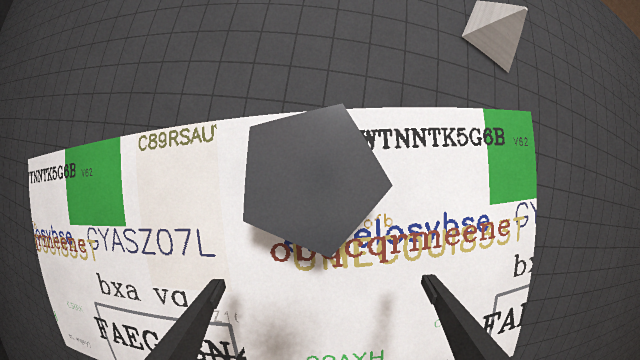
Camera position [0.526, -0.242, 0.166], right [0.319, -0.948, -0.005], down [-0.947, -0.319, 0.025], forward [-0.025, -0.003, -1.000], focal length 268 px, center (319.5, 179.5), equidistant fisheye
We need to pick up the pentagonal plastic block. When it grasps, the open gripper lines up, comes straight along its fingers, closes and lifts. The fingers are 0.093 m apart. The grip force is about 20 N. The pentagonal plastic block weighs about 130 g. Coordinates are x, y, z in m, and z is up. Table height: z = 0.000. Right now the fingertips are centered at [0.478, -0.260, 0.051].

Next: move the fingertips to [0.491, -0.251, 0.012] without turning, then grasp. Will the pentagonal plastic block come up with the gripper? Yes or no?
No
